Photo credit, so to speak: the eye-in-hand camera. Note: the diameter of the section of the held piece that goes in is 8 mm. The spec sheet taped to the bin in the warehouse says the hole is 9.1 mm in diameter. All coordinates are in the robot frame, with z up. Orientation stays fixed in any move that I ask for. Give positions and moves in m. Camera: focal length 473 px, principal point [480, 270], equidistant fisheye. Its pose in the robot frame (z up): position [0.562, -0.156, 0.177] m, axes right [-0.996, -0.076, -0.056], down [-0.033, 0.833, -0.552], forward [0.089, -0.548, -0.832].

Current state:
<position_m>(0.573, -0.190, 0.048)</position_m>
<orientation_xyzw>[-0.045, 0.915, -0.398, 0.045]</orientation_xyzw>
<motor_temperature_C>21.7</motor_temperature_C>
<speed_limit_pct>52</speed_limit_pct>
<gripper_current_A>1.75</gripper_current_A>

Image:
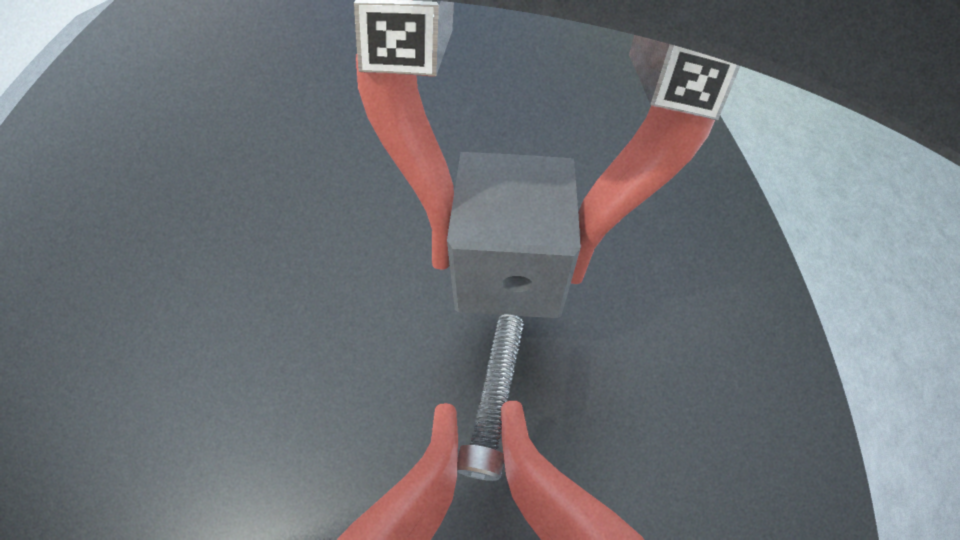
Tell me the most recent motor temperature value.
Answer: 21.7 C
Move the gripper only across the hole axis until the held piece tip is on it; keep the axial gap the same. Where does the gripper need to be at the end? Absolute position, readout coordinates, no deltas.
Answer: (0.571, -0.190, 0.057)
